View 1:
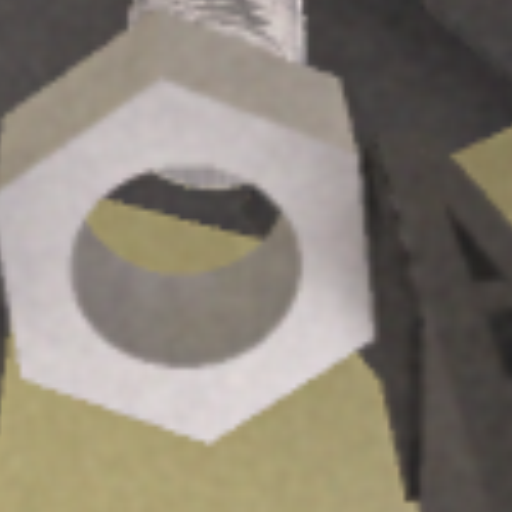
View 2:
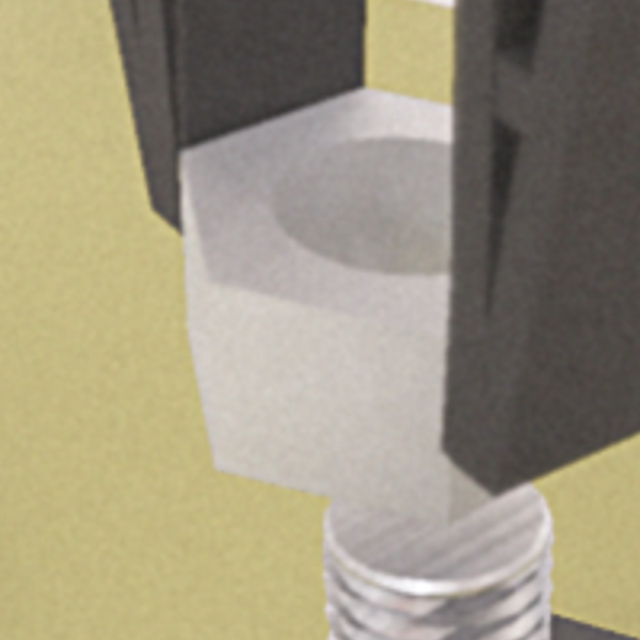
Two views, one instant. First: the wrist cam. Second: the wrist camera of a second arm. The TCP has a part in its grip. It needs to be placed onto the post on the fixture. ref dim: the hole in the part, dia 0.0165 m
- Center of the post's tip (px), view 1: (211, 110)
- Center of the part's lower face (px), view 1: (182, 182)
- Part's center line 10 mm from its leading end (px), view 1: (185, 244)
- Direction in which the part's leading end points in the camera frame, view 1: [-0.04, -0.38, 0.92]
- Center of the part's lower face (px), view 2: (400, 386)
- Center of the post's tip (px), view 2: (437, 515)
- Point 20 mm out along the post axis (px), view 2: (430, 258)
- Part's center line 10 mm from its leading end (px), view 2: (405, 254)
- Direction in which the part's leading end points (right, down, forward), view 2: [-0.09, 0.76, 0.64]
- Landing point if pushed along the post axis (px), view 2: (405, 507)
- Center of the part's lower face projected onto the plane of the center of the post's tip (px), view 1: (187, 123)
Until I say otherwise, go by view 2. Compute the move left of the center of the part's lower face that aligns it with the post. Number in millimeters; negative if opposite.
-2
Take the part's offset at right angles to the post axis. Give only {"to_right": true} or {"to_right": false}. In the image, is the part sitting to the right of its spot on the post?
{"to_right": false}
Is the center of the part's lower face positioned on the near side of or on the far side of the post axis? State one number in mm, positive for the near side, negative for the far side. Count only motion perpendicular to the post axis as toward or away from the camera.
-1
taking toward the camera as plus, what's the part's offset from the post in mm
-1 mm
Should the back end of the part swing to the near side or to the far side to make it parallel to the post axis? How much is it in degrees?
Far side, 2°
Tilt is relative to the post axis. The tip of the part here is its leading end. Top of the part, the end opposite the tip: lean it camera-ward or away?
Away
